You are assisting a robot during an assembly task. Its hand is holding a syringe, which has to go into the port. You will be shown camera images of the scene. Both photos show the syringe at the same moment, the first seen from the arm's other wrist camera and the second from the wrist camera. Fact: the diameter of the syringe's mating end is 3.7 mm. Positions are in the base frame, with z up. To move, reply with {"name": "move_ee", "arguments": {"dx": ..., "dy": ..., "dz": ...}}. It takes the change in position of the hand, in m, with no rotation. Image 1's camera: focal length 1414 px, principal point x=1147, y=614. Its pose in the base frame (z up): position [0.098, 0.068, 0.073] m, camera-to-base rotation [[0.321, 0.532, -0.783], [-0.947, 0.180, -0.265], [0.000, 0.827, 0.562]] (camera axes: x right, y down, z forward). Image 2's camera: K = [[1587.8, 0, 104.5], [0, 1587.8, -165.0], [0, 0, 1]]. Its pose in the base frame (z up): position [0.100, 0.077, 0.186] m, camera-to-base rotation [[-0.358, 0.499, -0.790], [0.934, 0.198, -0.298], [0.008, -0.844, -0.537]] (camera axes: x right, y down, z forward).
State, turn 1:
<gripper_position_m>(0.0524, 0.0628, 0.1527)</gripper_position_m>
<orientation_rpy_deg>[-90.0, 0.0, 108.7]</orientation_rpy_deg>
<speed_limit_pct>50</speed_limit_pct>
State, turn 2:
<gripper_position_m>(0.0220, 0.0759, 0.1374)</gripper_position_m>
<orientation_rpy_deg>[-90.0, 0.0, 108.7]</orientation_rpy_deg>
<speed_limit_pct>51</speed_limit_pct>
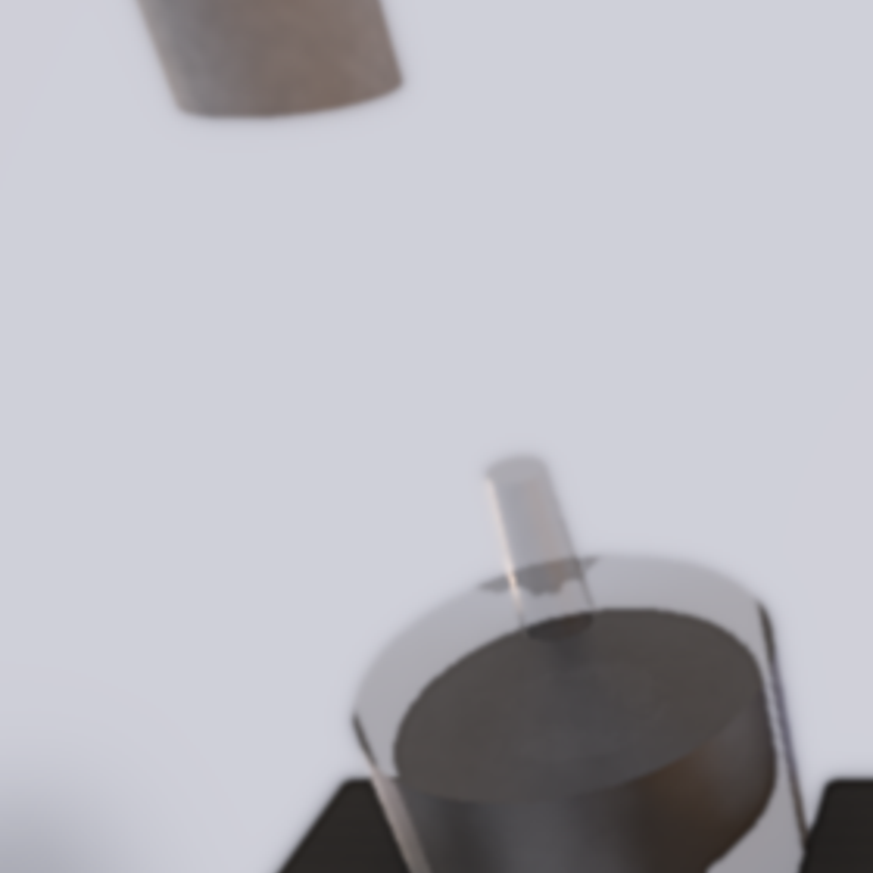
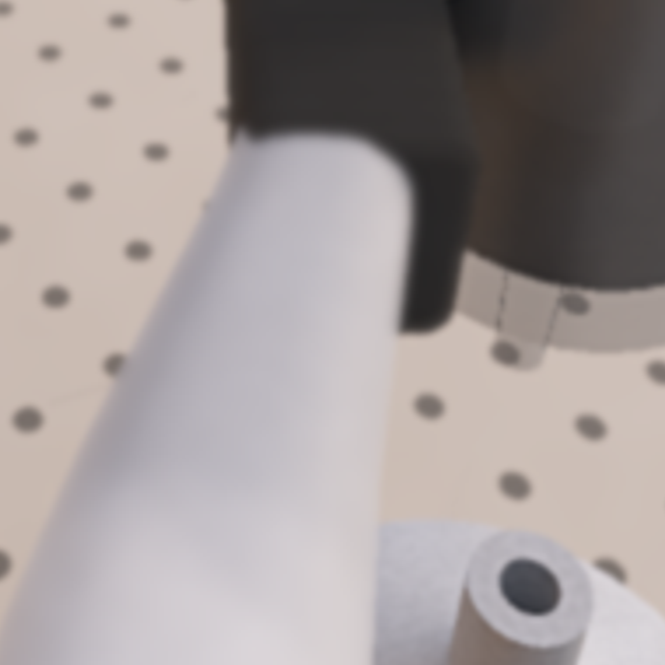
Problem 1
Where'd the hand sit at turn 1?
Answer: (0.0524, 0.0628, 0.1527)
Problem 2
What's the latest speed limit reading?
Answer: 51%
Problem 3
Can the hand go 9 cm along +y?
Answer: {"name": "move_ee", "arguments": {"dx": 0.0000, "dy": 0.0900, "dz": 0.0000}}
